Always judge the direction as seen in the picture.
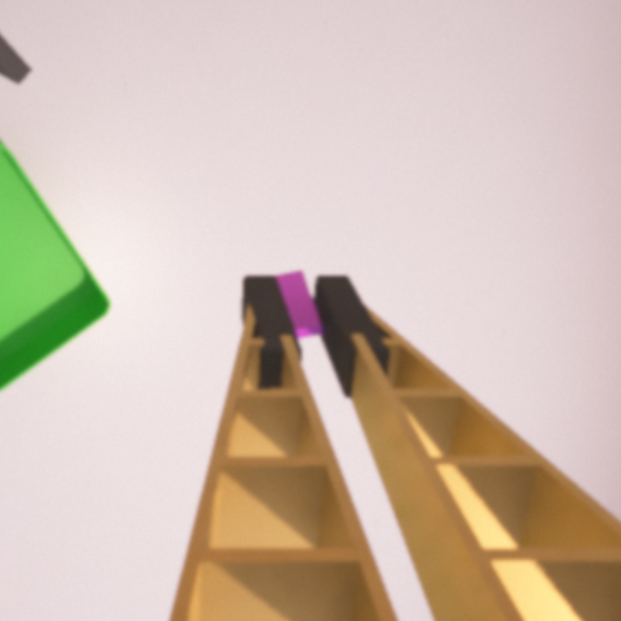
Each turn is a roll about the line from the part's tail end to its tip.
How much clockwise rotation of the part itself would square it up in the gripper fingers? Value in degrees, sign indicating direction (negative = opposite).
13
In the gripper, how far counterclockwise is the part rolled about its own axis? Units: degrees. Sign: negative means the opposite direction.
13
